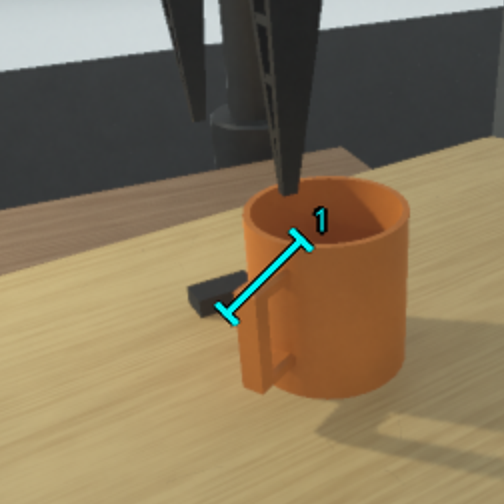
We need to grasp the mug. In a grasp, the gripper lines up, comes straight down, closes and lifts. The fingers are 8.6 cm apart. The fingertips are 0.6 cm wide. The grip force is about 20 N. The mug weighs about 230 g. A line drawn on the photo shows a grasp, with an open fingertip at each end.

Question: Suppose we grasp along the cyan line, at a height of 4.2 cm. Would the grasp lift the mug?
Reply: No.
